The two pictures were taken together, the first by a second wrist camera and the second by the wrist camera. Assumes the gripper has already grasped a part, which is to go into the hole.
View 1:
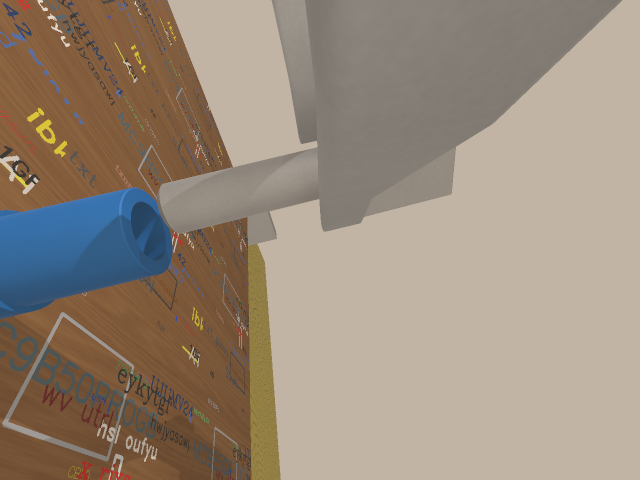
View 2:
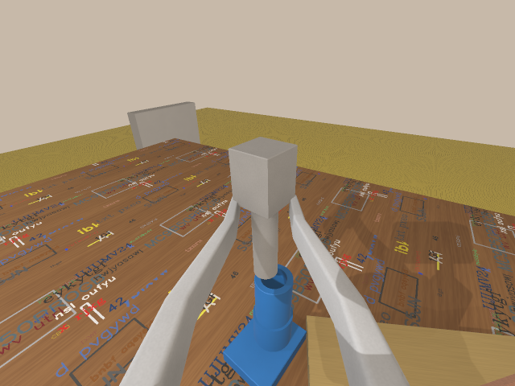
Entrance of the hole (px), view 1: [150, 231]
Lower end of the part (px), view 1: [168, 210]
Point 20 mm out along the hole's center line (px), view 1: [207, 217]
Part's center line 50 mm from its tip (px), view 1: [305, 176]
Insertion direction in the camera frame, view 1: [-0.97, 0.24, -0.07]
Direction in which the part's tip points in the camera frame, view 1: [-0.97, 0.25, -0.07]
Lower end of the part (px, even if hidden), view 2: [265, 271]
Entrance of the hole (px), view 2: [273, 277]
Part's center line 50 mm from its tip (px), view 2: [264, 218]
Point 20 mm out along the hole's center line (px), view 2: [274, 259]
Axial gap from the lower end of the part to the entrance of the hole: 6.7 mm
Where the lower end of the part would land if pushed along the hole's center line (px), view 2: [265, 277]
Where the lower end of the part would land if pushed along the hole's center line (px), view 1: [149, 214]
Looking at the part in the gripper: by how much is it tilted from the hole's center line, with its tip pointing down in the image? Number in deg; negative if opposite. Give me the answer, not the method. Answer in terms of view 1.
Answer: 1
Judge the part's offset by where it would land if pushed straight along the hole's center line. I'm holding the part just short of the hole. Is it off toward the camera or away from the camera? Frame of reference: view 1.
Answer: It's off away from the camera.
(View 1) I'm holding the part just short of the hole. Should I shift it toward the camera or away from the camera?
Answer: I should shift it toward the camera.
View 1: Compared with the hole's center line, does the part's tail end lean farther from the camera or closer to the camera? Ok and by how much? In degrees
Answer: 0°
